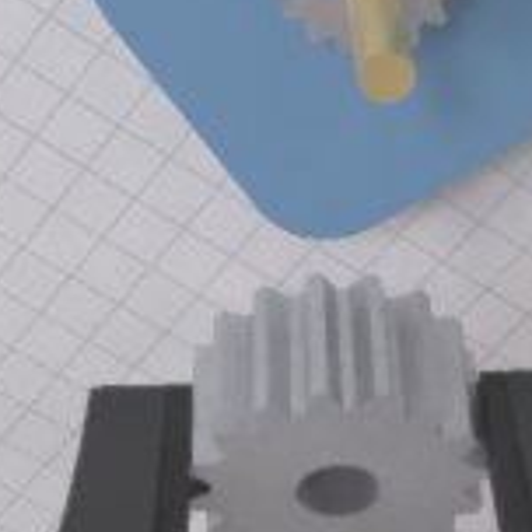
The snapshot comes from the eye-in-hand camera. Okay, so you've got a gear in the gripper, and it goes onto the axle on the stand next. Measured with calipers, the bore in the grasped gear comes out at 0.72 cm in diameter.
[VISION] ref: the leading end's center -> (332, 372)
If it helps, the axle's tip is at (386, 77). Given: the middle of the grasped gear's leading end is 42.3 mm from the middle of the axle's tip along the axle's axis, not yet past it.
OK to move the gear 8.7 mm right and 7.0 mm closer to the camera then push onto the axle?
No. Tilt the gear's rear end 9 degrees closer to the camera, pivoting on its leading end. Then make that move, and push it straight on.
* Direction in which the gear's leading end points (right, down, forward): [0.02, -0.52, 0.85]
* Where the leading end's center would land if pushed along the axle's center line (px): (316, 140)
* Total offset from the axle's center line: 11.2 mm
